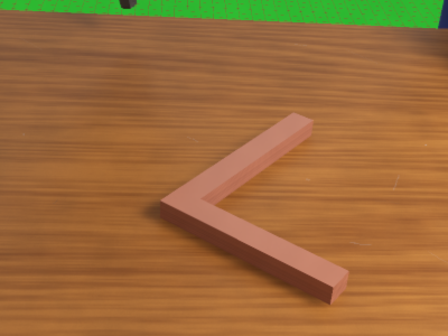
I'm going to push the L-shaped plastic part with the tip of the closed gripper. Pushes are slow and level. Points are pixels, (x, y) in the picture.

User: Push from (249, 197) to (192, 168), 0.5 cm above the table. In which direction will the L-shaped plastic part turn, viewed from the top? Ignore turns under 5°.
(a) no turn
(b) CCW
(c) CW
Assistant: a
